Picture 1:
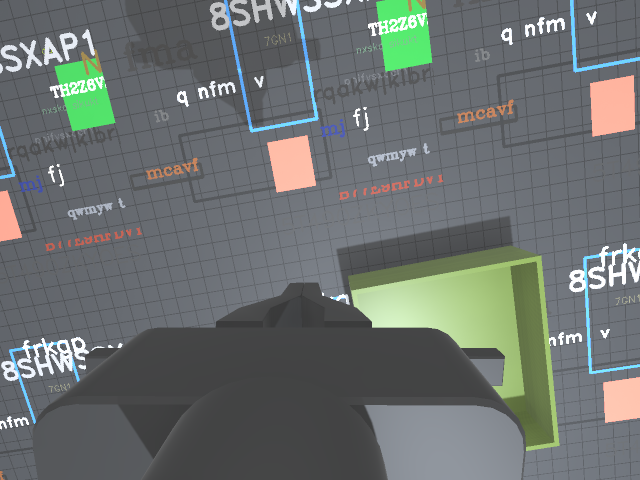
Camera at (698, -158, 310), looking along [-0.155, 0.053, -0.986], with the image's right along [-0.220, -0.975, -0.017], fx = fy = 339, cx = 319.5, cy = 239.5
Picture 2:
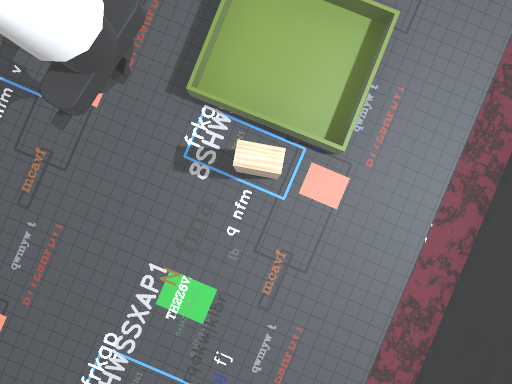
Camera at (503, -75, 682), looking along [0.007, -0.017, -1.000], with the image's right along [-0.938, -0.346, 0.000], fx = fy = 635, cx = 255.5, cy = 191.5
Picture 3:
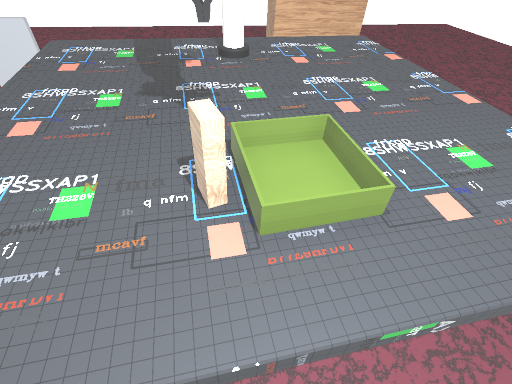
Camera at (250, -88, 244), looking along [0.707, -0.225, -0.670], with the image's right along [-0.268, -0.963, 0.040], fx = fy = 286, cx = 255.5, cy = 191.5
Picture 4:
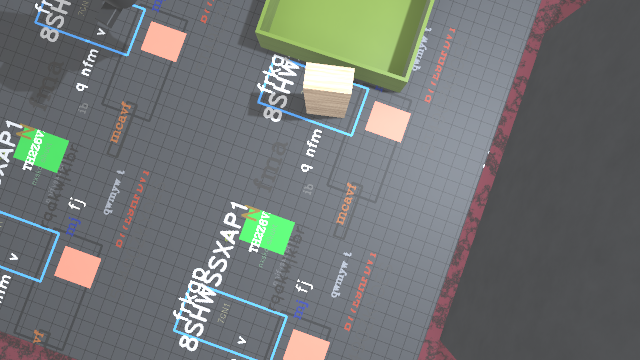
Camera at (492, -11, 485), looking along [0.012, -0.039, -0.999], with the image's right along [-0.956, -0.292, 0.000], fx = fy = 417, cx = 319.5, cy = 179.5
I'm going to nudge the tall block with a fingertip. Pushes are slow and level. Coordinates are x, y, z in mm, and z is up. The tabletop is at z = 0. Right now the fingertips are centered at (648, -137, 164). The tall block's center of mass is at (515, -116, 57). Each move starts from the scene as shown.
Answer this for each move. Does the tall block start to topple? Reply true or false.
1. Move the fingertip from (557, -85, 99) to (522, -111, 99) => true
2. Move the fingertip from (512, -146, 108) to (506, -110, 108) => true
